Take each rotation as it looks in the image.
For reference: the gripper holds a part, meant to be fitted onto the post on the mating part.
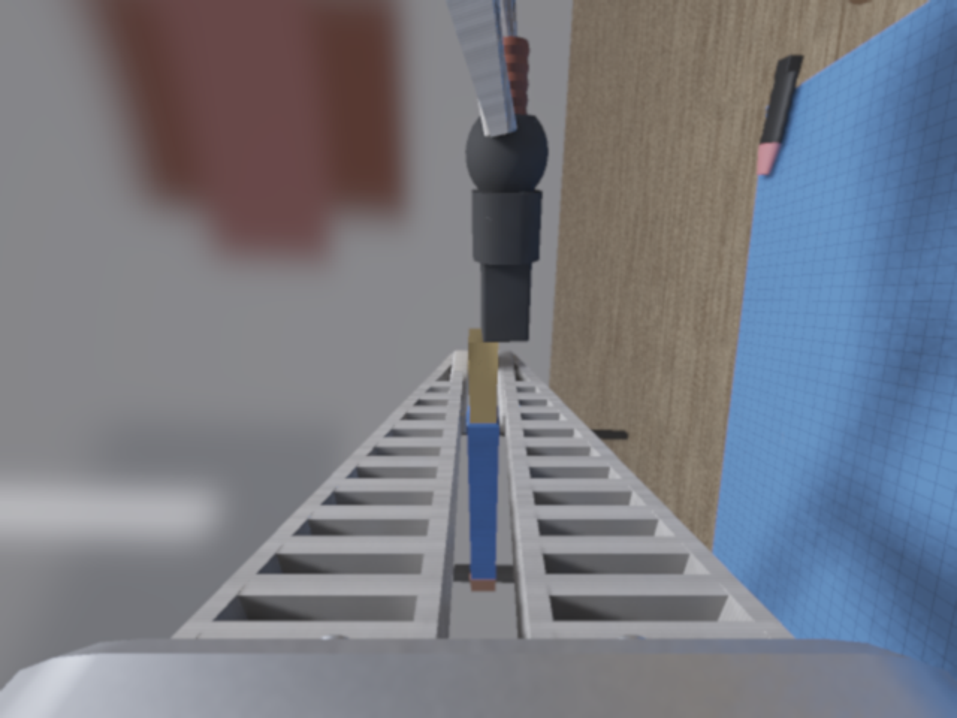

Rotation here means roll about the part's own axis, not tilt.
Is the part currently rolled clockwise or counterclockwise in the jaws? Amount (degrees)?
Counterclockwise, 13 degrees
